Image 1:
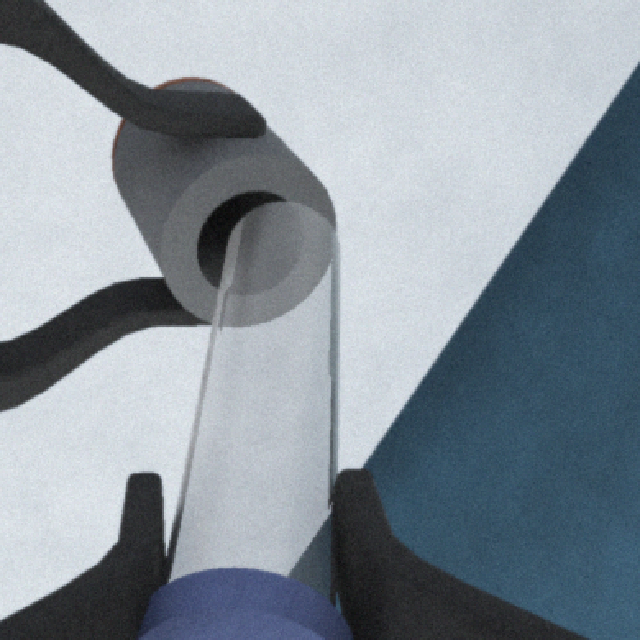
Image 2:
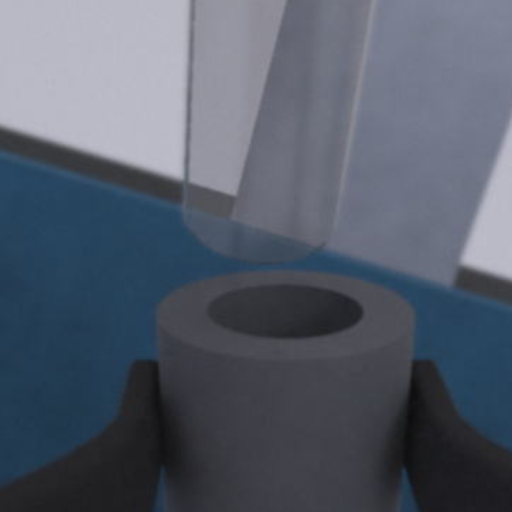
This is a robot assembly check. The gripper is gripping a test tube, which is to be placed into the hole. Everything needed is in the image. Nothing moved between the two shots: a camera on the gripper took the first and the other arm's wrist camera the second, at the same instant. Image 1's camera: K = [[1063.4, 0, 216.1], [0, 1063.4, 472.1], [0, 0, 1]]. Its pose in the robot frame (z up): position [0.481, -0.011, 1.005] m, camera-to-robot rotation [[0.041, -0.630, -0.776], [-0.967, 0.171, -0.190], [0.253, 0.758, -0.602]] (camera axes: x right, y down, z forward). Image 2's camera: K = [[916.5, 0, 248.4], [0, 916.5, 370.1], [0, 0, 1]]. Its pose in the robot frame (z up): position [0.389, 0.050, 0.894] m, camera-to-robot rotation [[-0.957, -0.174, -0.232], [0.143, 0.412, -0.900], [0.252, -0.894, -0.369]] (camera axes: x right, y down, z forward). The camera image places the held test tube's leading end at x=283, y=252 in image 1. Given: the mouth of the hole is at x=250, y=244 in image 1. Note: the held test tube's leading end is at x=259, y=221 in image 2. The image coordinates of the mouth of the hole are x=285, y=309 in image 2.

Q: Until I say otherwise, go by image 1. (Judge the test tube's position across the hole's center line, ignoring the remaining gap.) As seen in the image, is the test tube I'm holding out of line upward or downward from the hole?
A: upward

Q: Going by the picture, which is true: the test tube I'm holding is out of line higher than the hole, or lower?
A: higher

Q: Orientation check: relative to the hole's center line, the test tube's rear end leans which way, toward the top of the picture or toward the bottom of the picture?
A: Down
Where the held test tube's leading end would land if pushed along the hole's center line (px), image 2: x=258, y=303
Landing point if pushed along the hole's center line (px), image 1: x=264, y=227

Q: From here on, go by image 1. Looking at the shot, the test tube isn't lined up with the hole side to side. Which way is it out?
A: Right
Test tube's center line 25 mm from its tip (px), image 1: x=276, y=326
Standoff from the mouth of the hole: 11.2 mm
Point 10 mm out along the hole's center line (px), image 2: x=286, y=234
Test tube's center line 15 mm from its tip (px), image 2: x=270, y=114

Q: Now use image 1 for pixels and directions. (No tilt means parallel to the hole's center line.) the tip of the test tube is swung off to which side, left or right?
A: right
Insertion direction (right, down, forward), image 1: [-0.27, -0.57, 0.78]
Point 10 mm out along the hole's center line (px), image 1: x=267, y=268

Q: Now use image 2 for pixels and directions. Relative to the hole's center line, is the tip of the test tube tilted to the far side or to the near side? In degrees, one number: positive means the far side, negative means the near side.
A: 21

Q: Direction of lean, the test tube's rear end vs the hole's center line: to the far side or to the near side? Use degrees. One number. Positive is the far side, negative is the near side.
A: -21

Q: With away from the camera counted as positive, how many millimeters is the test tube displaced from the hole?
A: 2.1 mm

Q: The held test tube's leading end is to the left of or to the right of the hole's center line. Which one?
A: Left

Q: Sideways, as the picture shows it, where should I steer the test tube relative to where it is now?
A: Further right
